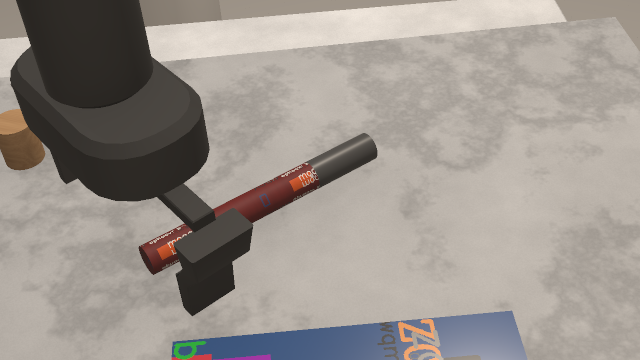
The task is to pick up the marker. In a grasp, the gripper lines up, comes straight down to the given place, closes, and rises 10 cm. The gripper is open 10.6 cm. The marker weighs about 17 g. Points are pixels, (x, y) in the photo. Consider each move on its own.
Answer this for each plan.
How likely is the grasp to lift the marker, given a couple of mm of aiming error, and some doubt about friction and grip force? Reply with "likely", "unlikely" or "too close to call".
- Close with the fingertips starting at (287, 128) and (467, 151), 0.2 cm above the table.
unlikely
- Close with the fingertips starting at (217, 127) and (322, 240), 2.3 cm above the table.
unlikely
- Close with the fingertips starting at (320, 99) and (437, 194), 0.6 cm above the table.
likely
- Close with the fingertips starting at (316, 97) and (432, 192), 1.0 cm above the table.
too close to call
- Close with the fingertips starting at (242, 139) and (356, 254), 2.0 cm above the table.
unlikely
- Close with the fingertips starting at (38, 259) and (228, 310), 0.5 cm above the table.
unlikely
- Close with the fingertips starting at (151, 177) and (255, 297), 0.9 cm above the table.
likely
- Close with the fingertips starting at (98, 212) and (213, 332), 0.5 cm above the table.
likely
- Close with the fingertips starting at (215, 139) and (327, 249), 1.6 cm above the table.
unlikely
